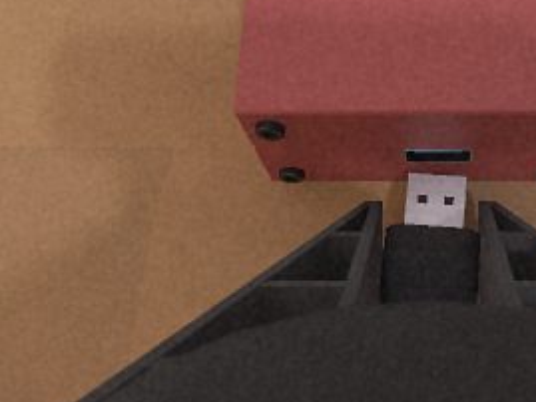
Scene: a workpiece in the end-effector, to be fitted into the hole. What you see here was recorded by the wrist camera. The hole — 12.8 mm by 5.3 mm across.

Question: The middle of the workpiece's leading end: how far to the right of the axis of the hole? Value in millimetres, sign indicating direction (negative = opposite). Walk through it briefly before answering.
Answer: Tip at [437, 178], hole at [438, 155]
Gap along the axis ≈ 2.8 mm
Pushed straight in, it lands at [437, 165]
Its miss has a component of 0.8 px to the left
Scale that way ≈ 4.92 px/mm
Offset = 0.8 / 4.92 = 0.2 mm
Answer: -0.2

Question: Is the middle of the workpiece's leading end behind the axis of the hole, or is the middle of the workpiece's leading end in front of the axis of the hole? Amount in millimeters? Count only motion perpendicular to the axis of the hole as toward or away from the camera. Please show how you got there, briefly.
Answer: Tip at [437, 178], hole at [438, 155]
Gap along the axis ≈ 2.8 mm
Pushed straight in, it lands at [437, 165]
Its miss has a component of 10.0 px away from the viewer
Scale that way ≈ 1.99 px/mm
Offset = 10.0 / 1.99 = 5.0 mm
Answer: behind, 5.0 mm

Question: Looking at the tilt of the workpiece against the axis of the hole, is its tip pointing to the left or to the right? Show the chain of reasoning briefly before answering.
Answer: Tip at [437, 178]
20 mm back along its center line: [430, 272]
If it were straight, that would be at [437, 273]
The difference has a component of 7.7 px to the left
At about 5.14 px/mm, that's 7.7 / 5.14 = 1.5 mm
Its tail end leans asin(1.5 / 20) = 4° that way, so its tip points to the right
Answer: right
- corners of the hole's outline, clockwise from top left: [405, 150], [470, 150], [469, 161], [406, 161]
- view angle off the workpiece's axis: 67 degrees
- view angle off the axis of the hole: 66 degrees
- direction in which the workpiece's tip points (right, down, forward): [0.08, -0.93, 0.37]
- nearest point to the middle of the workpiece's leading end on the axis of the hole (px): [438, 168]
